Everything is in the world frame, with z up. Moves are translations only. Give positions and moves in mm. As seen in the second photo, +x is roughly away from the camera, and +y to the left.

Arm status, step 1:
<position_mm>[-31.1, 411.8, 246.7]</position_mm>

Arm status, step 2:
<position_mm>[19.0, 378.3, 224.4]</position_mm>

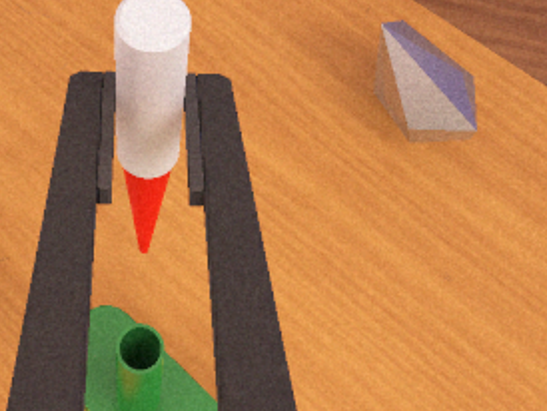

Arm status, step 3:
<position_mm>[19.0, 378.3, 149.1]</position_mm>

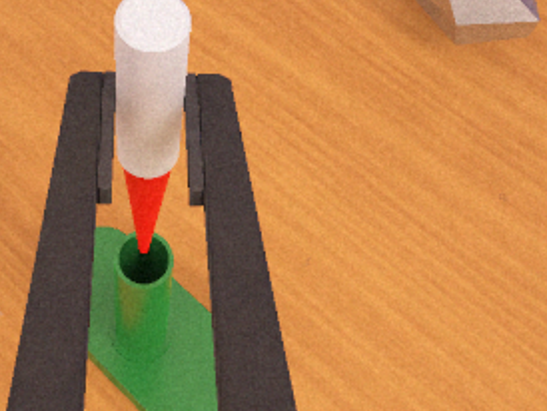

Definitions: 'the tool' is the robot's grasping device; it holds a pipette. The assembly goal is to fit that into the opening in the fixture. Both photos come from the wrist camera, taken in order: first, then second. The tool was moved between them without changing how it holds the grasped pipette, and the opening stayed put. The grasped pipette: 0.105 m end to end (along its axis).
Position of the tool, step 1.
[-31.1, 411.8, 246.7]
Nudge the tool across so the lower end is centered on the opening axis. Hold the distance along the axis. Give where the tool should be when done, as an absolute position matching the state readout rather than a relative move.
[19.1, 378.2, 149.1]
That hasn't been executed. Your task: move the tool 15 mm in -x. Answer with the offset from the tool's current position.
[-15.0, 0.0, 0.0]
